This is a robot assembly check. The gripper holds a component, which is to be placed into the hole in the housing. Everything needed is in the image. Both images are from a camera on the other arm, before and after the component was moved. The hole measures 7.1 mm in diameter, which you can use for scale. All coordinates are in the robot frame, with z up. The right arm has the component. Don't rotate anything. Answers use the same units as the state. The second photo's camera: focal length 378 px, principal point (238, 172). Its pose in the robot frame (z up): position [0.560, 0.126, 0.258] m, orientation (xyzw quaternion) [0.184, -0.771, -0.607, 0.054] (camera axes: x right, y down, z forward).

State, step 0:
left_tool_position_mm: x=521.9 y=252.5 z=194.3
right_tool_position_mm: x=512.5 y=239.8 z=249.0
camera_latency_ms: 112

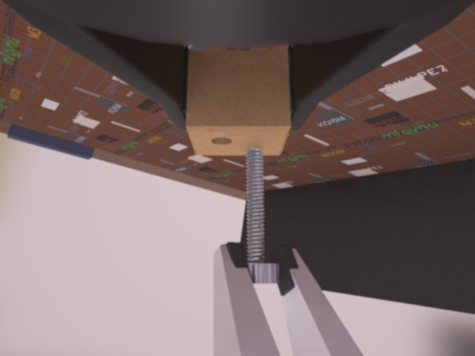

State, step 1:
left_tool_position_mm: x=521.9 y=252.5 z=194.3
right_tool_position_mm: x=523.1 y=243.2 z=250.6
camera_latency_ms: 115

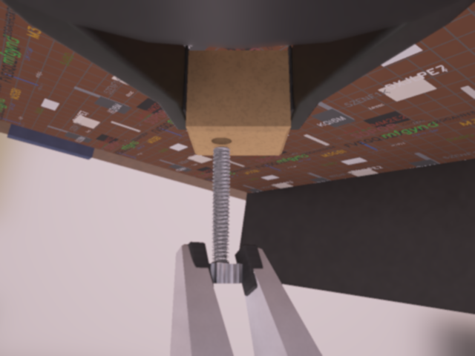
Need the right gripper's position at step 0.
x=512.5 y=239.8 z=249.0

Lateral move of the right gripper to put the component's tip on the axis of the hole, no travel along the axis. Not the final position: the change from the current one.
x=0.0 y=0.2 z=0.0

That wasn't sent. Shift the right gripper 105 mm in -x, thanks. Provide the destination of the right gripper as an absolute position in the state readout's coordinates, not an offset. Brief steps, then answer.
Now at x=523.1 y=243.2 z=250.6
Move by x=-105.0 y=0.0 z=0.0
x: 523.1 - 105.0 = 418.1
y: 243.2 + 0.0 = 243.2
z: 250.6 + 0.0 = 250.6
Answer: x=418.1 y=243.2 z=250.6
